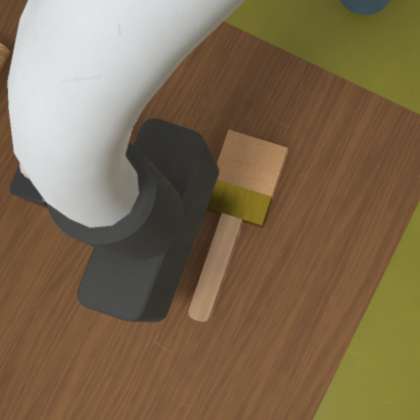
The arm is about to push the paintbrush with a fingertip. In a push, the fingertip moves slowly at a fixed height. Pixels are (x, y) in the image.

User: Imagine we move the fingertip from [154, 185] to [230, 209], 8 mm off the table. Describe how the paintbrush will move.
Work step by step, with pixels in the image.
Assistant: In the image, it goes mostly right.
The center of mass is at [235, 210].
The push's line passes through the center of mass.
Pushing right, through the center of mass, slides it with almost no turn.
Answer: It slides along with almost no turn.
